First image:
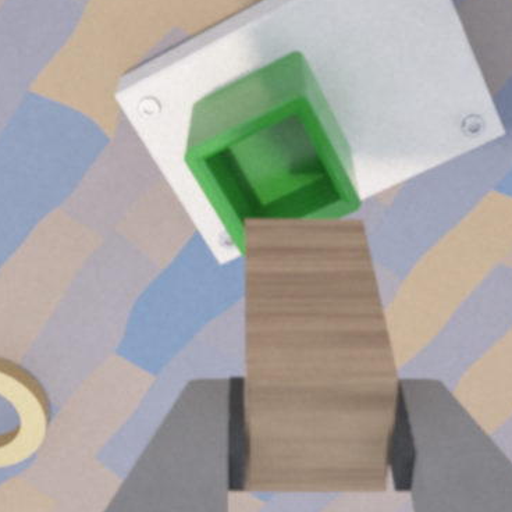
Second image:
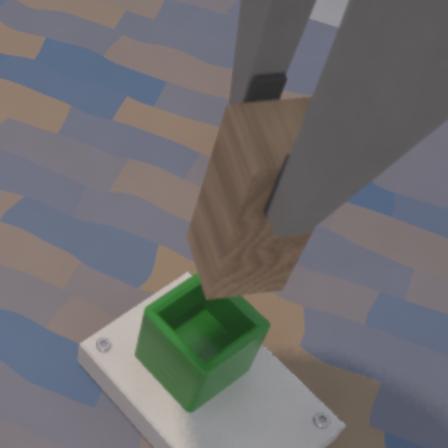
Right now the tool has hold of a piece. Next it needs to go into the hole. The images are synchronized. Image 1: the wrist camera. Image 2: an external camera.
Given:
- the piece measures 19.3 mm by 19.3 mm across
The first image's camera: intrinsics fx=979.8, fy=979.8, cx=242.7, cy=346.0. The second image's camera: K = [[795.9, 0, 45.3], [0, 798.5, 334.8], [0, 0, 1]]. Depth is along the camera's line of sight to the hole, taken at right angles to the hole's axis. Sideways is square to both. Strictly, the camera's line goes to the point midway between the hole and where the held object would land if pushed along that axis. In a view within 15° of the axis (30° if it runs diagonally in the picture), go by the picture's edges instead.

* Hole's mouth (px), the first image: (273, 182)
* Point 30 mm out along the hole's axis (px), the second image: (229, 254)
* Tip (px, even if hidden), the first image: (301, 269)

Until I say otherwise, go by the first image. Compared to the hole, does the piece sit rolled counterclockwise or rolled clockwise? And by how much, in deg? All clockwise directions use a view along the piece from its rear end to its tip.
Clockwise, 28.1°

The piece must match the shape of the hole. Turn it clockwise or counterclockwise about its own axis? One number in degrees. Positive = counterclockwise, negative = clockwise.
28.1

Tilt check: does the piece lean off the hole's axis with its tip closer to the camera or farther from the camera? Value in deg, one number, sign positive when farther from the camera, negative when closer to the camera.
0.9
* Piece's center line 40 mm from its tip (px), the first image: (316, 414)
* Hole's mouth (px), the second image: (207, 317)

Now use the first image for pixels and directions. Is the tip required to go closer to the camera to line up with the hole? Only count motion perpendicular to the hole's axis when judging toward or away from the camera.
Yes
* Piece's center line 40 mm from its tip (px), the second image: (278, 151)
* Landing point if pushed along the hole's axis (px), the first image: (296, 186)
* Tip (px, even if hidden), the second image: (232, 264)
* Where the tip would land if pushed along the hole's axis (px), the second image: (208, 330)
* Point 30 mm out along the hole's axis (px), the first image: (275, 258)
